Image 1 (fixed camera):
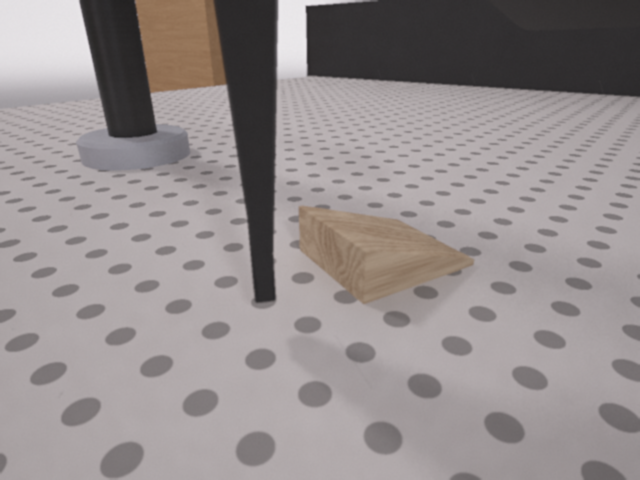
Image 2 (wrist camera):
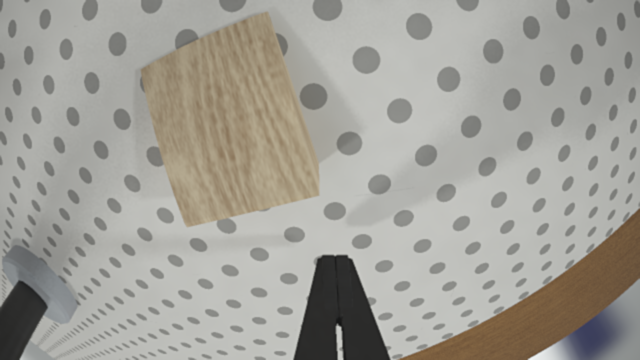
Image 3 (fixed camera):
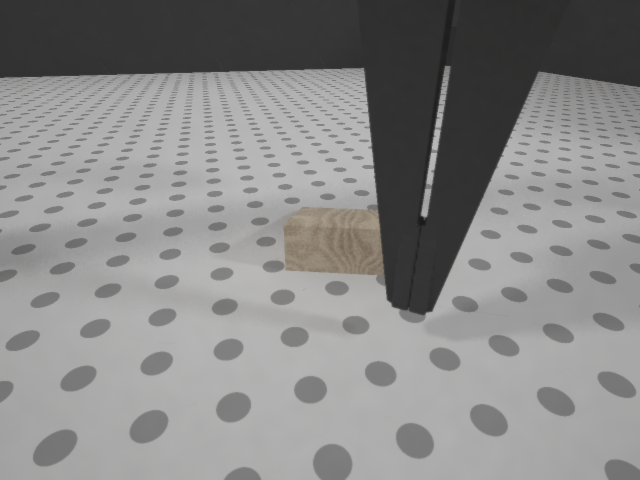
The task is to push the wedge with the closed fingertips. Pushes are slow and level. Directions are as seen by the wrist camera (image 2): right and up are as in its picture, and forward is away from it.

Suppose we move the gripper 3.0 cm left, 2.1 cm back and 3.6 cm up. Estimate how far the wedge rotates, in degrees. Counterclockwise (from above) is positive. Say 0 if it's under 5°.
0

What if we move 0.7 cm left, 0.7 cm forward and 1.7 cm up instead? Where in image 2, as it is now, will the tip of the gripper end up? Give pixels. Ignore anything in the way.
(319, 218)

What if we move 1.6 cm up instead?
(334, 224)
